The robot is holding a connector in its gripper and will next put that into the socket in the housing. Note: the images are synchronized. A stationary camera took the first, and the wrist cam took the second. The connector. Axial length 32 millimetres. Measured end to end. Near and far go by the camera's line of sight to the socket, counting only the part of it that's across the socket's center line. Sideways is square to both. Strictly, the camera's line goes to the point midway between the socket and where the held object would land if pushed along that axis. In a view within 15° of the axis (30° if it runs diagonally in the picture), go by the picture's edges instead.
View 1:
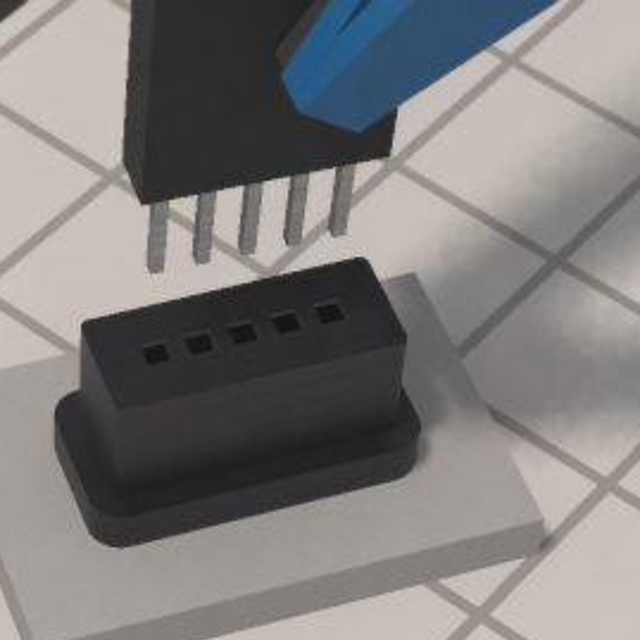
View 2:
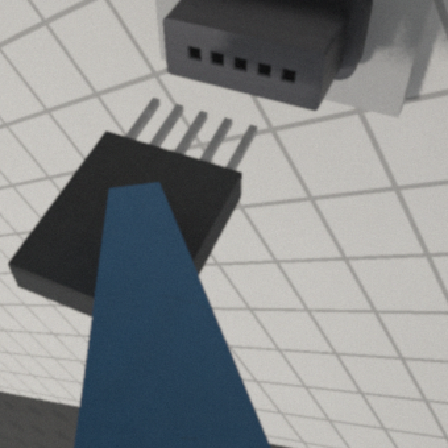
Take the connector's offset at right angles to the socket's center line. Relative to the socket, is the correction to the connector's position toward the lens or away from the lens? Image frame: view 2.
Toward the lens
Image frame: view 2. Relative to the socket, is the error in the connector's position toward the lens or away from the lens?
Away from the lens
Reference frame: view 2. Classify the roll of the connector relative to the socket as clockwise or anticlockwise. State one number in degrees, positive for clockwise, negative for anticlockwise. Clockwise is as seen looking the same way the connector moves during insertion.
1
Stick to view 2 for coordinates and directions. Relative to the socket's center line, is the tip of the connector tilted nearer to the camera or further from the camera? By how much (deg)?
Nearer, 2°
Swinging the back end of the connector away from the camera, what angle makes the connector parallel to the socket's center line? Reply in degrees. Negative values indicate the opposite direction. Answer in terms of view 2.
-2
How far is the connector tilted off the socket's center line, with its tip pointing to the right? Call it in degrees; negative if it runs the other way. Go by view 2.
-2
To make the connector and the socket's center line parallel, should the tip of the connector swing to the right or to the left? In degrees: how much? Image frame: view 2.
Right, 2°
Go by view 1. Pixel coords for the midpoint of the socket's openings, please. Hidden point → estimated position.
[244, 331]
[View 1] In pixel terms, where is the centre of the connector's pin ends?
[246, 249]
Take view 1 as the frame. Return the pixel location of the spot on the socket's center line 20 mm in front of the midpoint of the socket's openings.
[258, 139]
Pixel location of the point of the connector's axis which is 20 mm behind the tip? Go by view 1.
[268, 49]
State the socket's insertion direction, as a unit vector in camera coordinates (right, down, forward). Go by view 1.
[-0.03, 0.58, 0.81]
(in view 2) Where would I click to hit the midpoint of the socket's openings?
[239, 64]
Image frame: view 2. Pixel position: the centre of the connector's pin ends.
[204, 114]
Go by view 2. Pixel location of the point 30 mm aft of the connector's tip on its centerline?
[90, 291]
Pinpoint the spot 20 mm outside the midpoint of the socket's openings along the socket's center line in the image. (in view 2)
[175, 157]
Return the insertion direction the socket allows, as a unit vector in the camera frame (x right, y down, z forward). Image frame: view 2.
[0.46, -0.72, 0.52]
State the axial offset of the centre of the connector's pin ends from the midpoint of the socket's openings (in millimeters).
10.2 mm
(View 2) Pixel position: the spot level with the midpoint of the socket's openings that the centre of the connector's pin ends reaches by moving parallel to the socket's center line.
[234, 69]
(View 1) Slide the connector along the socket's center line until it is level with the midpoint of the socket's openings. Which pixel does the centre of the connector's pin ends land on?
[239, 343]
